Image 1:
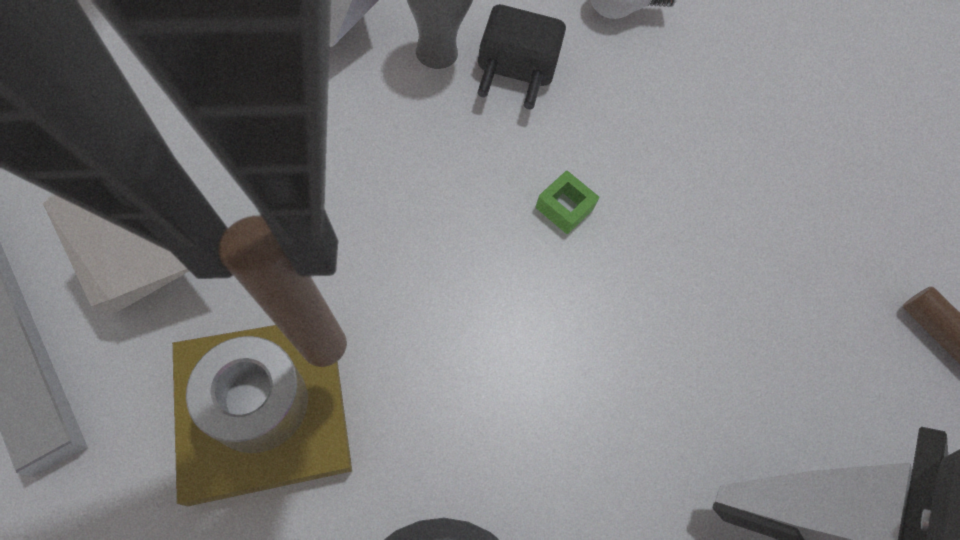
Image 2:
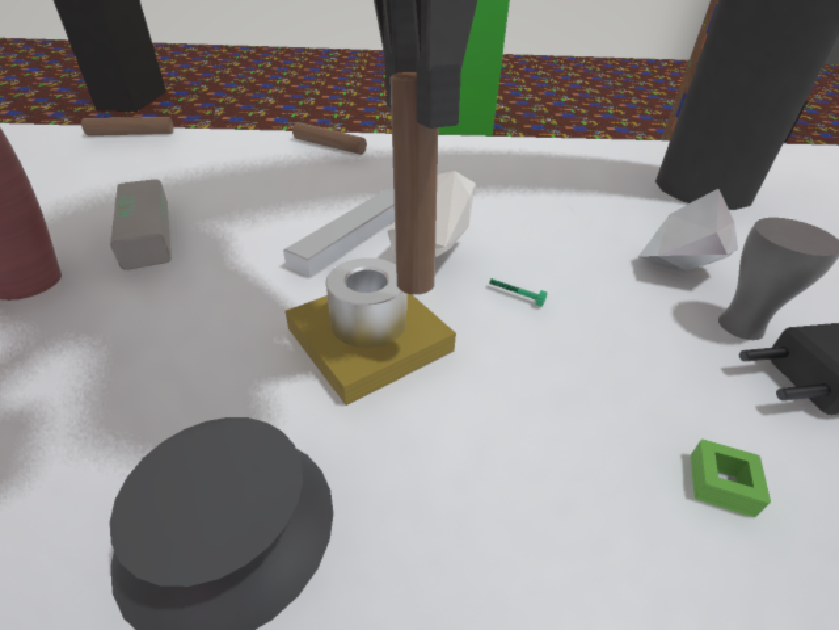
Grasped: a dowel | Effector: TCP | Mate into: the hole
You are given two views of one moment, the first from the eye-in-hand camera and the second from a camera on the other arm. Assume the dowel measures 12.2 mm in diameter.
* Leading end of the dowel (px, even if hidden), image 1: (324, 345)
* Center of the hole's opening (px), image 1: (241, 386)
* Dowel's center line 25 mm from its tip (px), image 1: (300, 312)
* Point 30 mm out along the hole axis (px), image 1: (209, 355)
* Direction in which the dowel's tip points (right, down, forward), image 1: [0.00, 0.42, 0.91]
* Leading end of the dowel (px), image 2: (415, 285)
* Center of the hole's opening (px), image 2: (366, 279)
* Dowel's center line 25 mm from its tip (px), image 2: (415, 211)
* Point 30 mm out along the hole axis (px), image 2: (363, 202)
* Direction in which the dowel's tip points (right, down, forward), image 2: [0.00, 0.82, 0.57]
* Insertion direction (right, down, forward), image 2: [-0.03, 0.77, 0.64]
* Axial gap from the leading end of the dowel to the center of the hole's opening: 10.2 mm
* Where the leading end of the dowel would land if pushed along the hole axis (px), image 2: (414, 310)
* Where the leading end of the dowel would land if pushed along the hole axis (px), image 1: (329, 356)

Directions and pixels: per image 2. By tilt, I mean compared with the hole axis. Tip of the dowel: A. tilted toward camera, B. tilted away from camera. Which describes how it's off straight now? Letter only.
A

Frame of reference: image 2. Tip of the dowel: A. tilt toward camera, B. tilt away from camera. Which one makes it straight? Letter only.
B

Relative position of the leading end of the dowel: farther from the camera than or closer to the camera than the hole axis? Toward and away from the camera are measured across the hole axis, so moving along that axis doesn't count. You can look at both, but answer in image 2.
Closer

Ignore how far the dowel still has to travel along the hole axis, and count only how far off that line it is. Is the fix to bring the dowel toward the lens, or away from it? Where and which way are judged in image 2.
Away from the lens, 18.2 mm.

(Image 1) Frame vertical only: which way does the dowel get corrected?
Toward the bottom

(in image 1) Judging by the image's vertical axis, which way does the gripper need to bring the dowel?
Down

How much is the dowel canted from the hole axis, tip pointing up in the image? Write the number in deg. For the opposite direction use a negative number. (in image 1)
0
